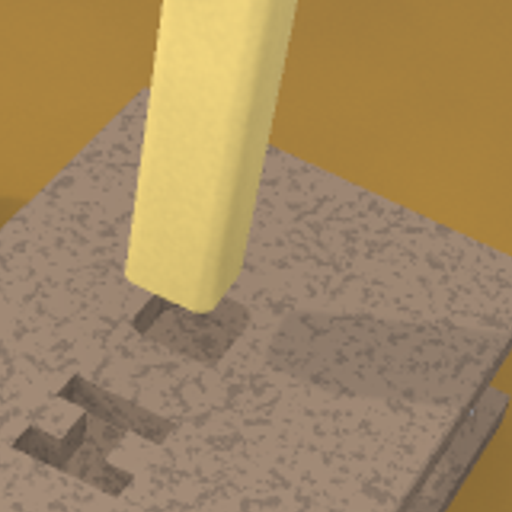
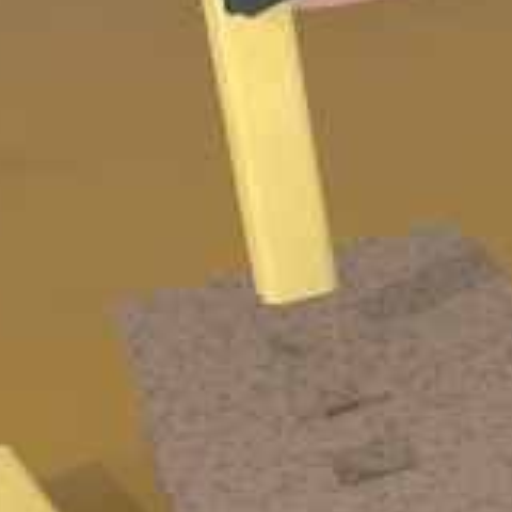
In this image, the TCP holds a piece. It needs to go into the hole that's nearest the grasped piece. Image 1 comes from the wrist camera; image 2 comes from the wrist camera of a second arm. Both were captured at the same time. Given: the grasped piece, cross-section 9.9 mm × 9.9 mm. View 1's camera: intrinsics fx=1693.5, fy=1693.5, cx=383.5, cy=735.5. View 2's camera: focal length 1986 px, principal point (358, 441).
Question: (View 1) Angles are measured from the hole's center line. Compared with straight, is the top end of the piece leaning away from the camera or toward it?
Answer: Away
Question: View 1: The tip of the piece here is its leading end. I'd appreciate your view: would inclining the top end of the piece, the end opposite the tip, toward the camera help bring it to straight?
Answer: Yes
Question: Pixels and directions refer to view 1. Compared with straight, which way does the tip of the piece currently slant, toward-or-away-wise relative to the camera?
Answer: Toward the camera
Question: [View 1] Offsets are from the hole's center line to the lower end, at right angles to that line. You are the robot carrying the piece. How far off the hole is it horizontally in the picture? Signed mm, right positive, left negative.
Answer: -1 mm
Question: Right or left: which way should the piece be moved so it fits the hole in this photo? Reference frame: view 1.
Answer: right
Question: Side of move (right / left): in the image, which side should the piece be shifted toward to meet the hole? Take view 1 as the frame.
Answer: Right
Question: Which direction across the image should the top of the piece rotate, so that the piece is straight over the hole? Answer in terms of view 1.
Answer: Left
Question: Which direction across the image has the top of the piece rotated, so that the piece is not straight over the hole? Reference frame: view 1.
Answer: Right
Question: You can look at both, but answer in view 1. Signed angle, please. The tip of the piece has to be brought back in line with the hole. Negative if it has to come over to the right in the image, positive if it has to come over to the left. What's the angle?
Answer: -3°
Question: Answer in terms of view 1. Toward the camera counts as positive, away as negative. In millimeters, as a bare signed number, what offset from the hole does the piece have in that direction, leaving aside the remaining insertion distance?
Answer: 2
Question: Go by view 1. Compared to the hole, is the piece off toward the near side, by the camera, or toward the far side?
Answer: Toward the near side, 2 mm.
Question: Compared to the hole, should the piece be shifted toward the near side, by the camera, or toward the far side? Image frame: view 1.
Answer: Toward the far side, 2 mm.
